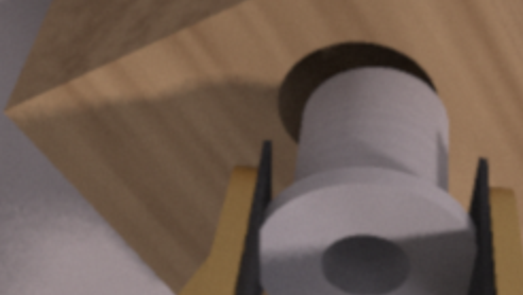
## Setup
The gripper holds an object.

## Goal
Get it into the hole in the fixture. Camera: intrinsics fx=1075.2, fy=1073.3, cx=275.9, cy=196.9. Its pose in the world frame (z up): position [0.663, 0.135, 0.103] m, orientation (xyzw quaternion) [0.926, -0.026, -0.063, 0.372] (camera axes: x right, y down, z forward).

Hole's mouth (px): (357, 107)
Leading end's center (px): (374, 126)
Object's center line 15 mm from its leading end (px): (367, 236)
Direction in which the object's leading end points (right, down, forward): [0.11, -0.68, 0.72]
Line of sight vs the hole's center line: 39.1°
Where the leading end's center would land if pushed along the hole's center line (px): (375, 119)

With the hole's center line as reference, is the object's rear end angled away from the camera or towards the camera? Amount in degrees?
Towards, 0.5°

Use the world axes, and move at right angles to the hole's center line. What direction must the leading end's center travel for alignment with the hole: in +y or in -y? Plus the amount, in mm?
+y, 1.5 mm

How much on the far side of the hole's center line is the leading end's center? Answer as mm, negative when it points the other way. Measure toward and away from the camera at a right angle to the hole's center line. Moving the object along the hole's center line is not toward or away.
1.4

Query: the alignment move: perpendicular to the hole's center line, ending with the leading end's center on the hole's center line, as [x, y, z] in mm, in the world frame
[-1.6, 1.5, 0.0]

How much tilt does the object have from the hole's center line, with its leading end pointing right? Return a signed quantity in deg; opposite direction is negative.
0.7

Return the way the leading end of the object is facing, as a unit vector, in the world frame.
[0.01, -0.01, -1.00]

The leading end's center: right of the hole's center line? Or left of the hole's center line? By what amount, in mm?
Right, 1.8 mm

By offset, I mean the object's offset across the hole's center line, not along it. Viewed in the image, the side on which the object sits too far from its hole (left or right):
Right
